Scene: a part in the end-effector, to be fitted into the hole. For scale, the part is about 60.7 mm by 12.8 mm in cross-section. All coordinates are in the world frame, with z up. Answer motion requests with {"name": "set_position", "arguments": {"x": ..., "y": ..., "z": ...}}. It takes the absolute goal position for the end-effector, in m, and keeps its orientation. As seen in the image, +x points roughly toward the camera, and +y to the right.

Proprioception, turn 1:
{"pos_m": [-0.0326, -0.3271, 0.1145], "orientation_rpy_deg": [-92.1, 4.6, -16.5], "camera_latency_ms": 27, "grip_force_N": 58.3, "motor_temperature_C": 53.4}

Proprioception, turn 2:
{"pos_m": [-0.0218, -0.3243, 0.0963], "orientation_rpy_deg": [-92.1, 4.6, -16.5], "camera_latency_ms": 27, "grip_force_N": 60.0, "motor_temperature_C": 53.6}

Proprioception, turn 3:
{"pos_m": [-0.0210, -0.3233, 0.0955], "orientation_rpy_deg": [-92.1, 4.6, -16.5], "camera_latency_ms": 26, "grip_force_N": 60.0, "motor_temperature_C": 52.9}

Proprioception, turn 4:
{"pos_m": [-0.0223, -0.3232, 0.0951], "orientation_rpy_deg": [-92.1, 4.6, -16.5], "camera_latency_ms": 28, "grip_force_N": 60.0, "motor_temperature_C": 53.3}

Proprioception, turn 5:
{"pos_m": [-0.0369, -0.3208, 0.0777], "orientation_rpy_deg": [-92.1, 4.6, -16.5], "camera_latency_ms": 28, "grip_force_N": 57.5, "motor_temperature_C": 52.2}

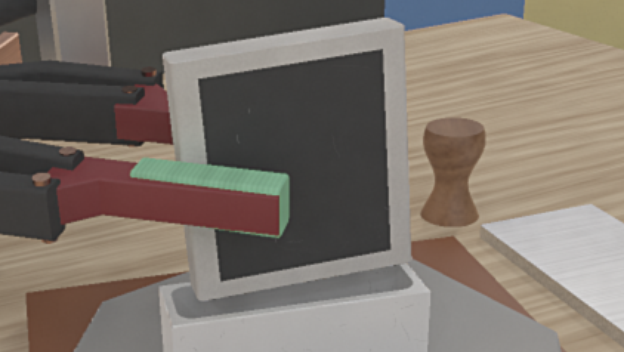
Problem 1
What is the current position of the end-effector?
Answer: [-0.0369, -0.3208, 0.0777]
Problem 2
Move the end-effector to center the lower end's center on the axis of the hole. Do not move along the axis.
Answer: {"name": "set_position", "arguments": {"x": -0.0317, "y": -0.3235, "z": 0.0777}}
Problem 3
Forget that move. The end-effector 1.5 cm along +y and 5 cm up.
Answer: {"name": "set_position", "arguments": {"x": -0.0369, "y": -0.3058, "z": 0.1277}}
